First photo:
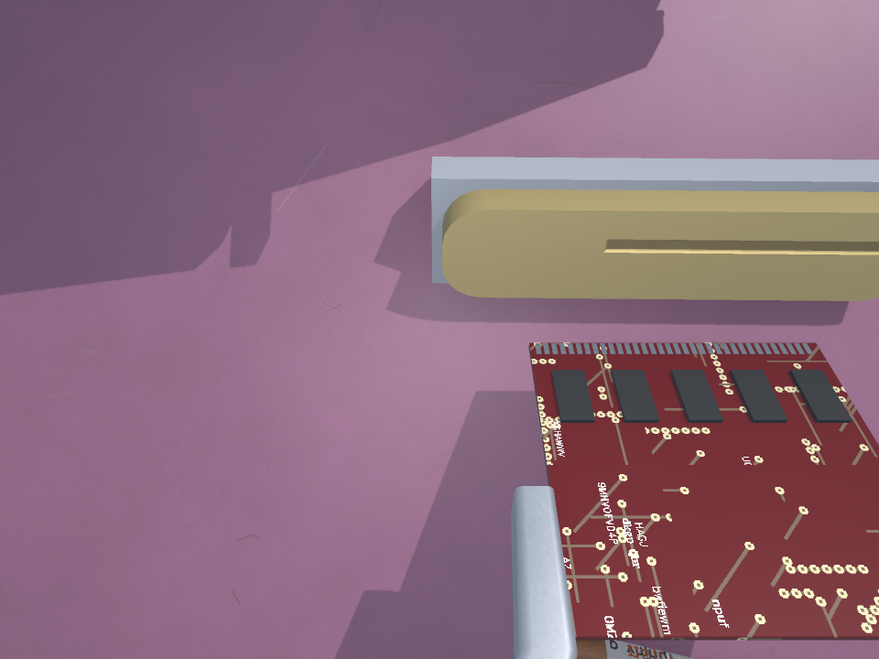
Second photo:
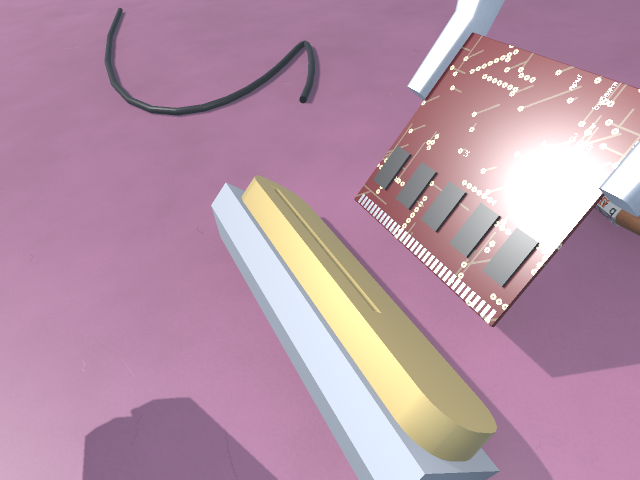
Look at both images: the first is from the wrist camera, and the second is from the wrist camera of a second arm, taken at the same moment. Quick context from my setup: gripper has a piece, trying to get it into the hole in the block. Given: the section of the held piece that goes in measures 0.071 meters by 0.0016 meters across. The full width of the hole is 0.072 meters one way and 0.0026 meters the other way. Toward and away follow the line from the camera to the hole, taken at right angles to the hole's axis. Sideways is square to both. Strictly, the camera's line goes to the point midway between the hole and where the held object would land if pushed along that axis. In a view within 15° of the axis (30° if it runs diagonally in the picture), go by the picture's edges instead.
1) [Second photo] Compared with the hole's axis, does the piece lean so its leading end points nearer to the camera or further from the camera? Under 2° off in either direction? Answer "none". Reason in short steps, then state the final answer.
If it were straight, the piece would be seen about 81° from end-on
It's seen about 82° from end-on
Its back end leans 82 - 81 = 1° further from the camera, so its leading end points nearer to the camera
Answer: none

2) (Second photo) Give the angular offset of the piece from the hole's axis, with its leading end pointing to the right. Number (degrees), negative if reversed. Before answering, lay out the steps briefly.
Leading end at x=412, y=253
50 mm back along its center line: x=514, y=118
If it were straight, that would be at x=516, y=119
The difference has a component of 1.3 px to the left
At about 3.45 px/mm, that's 1.3 / 3.45 = 0.4 mm
Its back end leans asin(0.4 / 50) = 0° that way
Answer: 0

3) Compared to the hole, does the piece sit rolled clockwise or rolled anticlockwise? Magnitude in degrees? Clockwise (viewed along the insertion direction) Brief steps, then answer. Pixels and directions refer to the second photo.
Across its leading end, its midline runs from x=357, y=201 to x=488, y=323
Matched to the hole, that would run from x=357, y=201 to x=488, y=323
So it's rolled about 0°
Answer: 0°

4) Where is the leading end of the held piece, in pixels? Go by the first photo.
x=671, y=344

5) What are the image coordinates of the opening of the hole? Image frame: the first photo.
x=756, y=247

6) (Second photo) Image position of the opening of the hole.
x=316, y=238

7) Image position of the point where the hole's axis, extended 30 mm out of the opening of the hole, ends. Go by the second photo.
x=371, y=162

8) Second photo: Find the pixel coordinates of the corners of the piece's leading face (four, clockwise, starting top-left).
x=355, y=201, x=358, y=202, x=489, y=324, x=486, y=323

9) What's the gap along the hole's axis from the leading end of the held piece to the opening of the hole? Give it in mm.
14.4 mm

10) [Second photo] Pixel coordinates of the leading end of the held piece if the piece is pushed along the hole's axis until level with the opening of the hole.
x=385, y=288

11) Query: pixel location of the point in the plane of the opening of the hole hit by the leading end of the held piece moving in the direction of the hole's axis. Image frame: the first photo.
x=657, y=305
